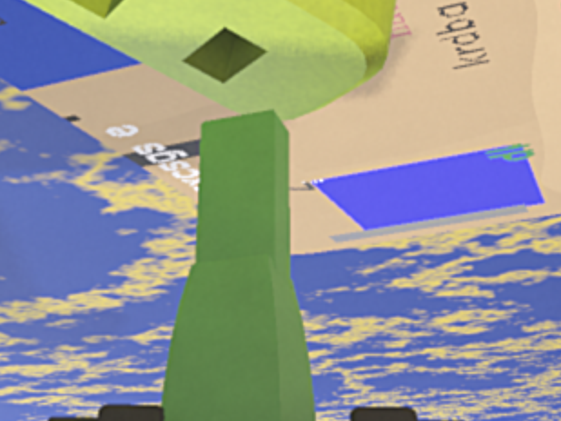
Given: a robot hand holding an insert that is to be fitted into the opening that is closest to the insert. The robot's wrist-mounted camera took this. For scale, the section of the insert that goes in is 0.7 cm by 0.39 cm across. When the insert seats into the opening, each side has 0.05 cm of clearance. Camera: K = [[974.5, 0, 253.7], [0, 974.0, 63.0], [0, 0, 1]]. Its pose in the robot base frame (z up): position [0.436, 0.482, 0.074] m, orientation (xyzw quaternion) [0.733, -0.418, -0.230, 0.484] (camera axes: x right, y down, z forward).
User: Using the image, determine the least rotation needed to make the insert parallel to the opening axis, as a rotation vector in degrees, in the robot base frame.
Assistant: [-11, -4, 1]
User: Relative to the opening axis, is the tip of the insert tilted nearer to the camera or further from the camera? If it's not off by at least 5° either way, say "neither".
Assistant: neither
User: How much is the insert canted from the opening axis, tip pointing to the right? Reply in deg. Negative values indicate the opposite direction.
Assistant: -11
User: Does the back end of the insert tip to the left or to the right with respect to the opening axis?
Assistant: Right
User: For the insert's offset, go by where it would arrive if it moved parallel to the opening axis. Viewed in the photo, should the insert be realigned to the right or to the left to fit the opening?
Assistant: Left
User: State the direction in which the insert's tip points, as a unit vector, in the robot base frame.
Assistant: [-0.07, -0.13, -0.99]
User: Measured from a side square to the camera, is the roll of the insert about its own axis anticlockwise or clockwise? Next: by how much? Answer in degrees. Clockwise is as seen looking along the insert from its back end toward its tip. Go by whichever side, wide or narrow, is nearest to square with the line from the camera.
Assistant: Anticlockwise, 21°
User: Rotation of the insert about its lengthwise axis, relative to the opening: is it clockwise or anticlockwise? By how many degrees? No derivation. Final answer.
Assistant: Clockwise, 36°
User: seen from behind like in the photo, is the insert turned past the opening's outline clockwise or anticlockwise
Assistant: clockwise
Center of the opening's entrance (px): (224, 56)
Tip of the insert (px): (245, 125)
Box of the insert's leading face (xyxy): [201, 108, 289, 140]
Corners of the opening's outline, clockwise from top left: (181, 61), (224, 26), (268, 51), (223, 83)
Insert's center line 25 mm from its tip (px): (240, 411)
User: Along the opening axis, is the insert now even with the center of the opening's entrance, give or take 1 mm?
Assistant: No
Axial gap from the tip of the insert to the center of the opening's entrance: 7.0 mm
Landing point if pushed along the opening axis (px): (260, 62)
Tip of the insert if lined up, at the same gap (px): (207, 118)
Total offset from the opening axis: 3.5 mm
